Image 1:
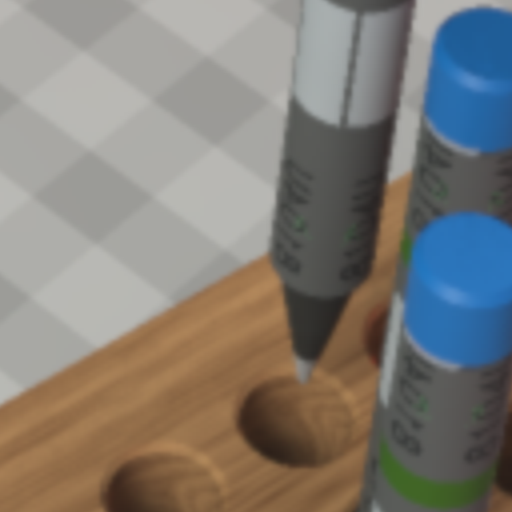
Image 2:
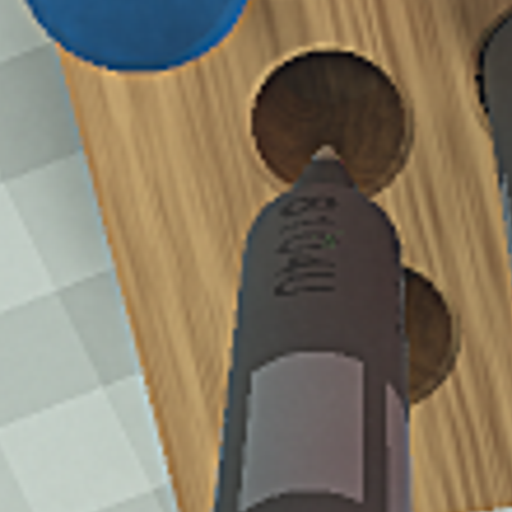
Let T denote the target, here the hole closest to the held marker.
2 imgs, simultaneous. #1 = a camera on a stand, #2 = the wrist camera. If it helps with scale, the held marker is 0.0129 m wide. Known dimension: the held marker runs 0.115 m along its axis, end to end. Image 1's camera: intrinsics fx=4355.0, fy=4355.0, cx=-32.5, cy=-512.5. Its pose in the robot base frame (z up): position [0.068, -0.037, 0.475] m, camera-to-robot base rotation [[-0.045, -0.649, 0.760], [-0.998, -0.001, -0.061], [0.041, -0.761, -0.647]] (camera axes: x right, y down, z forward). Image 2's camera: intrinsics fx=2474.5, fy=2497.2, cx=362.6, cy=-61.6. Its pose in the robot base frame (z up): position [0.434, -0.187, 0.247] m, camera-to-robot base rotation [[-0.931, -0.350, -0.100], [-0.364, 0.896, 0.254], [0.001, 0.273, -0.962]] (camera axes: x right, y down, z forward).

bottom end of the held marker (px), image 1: [303, 379]
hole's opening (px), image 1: [297, 415]
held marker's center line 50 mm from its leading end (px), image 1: [342, 112]
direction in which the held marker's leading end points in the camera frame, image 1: [-0.04, 0.76, 0.65]
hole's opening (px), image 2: [328, 126]
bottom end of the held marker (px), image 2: [327, 152]
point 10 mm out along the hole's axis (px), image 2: [326, 165]
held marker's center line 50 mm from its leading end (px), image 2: [317, 406]
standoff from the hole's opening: 7.3 mm
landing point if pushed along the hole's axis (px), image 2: [328, 124]
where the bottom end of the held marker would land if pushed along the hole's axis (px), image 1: [298, 415]

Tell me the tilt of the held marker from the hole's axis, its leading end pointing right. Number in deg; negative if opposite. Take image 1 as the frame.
0

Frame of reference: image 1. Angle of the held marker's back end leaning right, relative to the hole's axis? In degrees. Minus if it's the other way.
0
